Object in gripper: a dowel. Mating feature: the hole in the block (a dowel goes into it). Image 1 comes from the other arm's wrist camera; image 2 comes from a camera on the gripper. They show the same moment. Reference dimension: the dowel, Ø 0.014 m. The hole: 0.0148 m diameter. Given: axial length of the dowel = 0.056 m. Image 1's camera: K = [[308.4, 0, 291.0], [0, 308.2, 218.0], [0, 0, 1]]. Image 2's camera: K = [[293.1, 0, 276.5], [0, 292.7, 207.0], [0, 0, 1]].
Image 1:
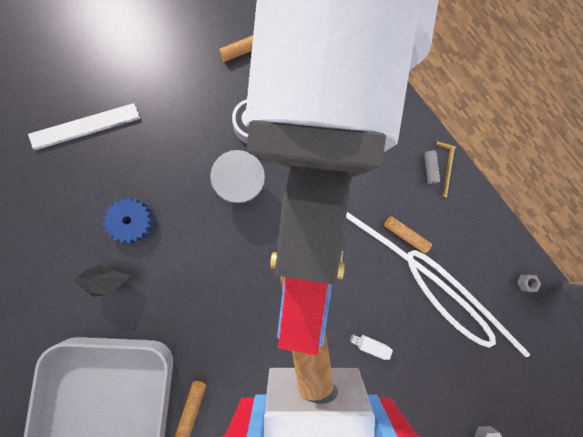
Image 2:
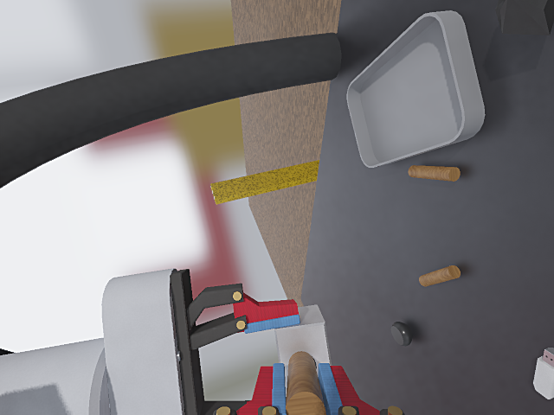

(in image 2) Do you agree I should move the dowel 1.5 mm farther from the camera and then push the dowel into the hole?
No. Tilt the dowel's rear end 8° farther from the camera, pivoting on its tip. Then make that move, and slide it straight in.
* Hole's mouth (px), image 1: (319, 390)
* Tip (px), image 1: (315, 387)
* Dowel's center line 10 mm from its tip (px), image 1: (312, 364)
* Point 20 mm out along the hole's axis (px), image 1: (319, 343)
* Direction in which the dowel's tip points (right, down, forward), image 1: [0.15, 0.98, 0.15]
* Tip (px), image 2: (301, 365)
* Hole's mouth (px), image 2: (302, 367)
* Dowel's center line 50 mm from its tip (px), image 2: (304, 407)
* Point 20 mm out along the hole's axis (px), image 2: (305, 386)
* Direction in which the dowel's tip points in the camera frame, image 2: [0.06, 0.23, 0.97]
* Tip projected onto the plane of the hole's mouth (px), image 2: (301, 364)
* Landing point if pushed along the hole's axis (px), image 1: (315, 390)
